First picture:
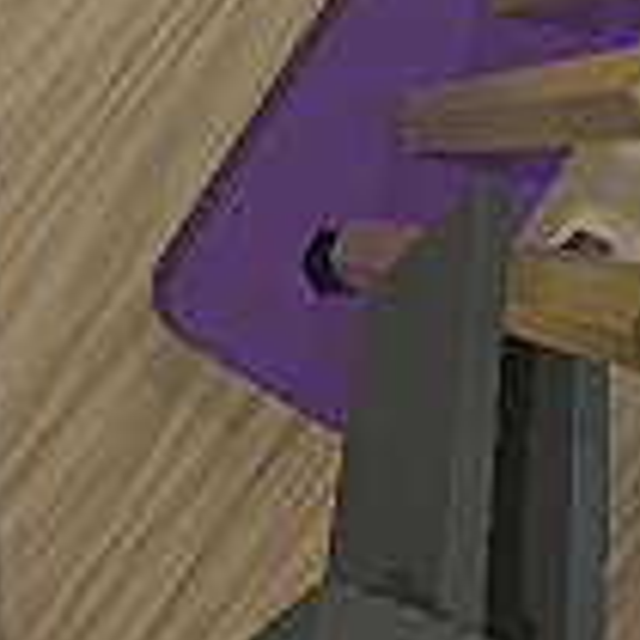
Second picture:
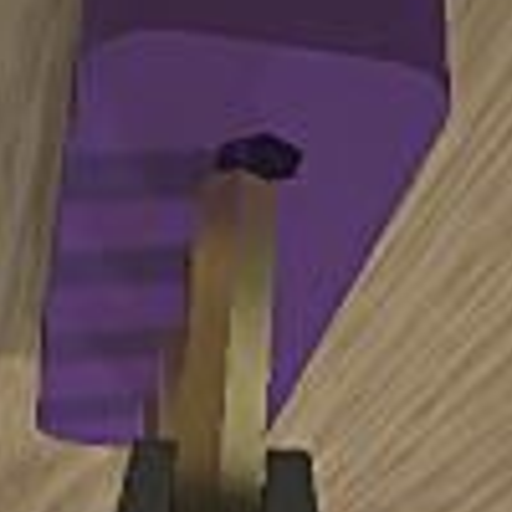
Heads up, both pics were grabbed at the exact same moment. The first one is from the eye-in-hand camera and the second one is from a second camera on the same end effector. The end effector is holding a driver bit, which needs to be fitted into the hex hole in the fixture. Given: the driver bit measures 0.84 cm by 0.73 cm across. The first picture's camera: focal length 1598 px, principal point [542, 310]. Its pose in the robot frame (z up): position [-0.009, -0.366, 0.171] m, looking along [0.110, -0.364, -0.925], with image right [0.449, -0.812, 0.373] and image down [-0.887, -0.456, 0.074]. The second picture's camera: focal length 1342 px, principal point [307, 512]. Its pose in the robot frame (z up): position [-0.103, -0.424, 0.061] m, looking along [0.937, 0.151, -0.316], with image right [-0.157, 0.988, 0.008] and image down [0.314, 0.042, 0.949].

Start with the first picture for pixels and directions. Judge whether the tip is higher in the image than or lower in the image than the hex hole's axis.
Higher
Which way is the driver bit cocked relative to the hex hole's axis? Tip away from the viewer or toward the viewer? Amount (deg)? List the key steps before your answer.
Tip at [362, 253]
50 mm back along its center line: [540, 293]
If it were straight, that would be at [517, 276]
The difference has a component of 25.9 px away from the viewer
At about 10.7 px/mm, that's 25.9 / 10.7 = 2.4 mm
Its tail end leans asin(2.4 / 50) = 3° that way, so its tip points toward the viewer
So: 3° toward
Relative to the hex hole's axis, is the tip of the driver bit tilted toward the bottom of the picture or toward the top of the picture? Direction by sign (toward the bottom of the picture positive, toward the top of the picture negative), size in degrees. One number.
-1
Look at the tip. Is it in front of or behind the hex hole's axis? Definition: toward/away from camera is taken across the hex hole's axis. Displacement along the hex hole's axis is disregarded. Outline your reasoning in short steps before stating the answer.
The first picture: tip at [362, 253], hex hole at [337, 263]
The second picture: tip at [239, 189], hex hole at [259, 160]
Let g be the gap along the axis, d the offset away from the first picture's camera, and s the offset downward in the first picture
s ≈ -1.7 mm
In the first picture it looks 2.6 mm out along the axis: 0.26 g + 0.97 d + 0.02 s = 2.6
In the second picture it looks 2.8 mm out along the axis: 0.84 g + 0.11 d - 0.54 s = 2.8
Solving: g = 2.0 mm, d = 2.2 mm
So: Behind
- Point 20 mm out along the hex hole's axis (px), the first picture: [385, 272]
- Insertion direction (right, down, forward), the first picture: [-0.37, -0.07, 0.93]
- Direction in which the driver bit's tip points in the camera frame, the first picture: [-0.41, -0.10, 0.91]
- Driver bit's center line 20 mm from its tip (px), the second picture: [226, 381]
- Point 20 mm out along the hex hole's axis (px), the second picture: [258, 353]
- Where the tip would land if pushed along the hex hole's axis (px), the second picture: [239, 172]
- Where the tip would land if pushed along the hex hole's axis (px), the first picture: [358, 252]
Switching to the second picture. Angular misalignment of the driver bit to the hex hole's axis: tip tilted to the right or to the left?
Right
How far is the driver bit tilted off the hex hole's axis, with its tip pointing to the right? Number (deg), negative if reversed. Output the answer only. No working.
3
